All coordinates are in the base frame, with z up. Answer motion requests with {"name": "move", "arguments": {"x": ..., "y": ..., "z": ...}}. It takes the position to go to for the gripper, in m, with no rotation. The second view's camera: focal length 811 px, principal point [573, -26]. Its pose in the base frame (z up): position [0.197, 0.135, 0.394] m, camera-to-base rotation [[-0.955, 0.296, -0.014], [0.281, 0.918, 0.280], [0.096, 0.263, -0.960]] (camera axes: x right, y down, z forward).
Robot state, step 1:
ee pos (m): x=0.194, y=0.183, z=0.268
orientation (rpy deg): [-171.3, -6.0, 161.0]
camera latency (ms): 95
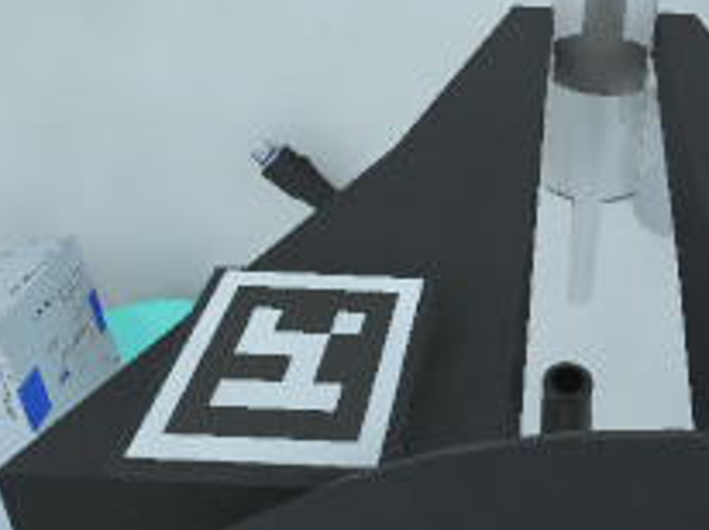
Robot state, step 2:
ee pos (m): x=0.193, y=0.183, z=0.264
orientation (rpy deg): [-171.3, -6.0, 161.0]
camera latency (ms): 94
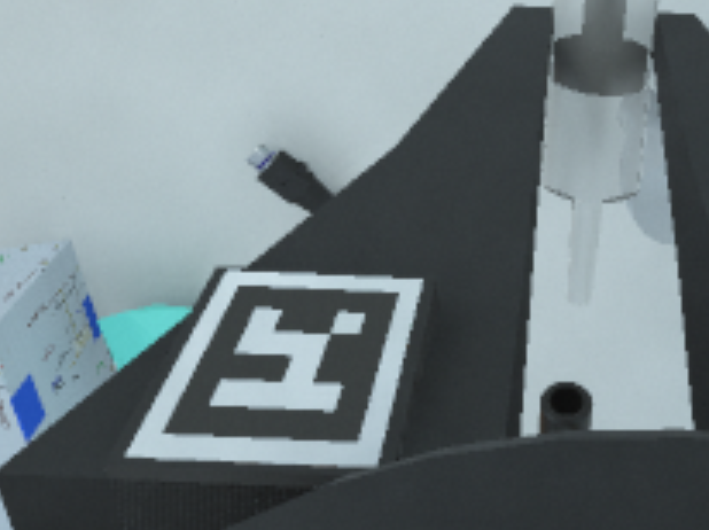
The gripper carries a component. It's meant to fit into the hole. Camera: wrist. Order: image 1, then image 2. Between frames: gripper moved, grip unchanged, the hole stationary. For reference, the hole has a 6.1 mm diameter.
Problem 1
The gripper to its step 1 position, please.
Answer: {"name": "move", "arguments": {"x": 0.194, "y": 0.183, "z": 0.268}}

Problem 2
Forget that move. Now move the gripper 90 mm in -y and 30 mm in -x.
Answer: {"name": "move", "arguments": {"x": 0.163, "y": 0.093, "z": 0.264}}
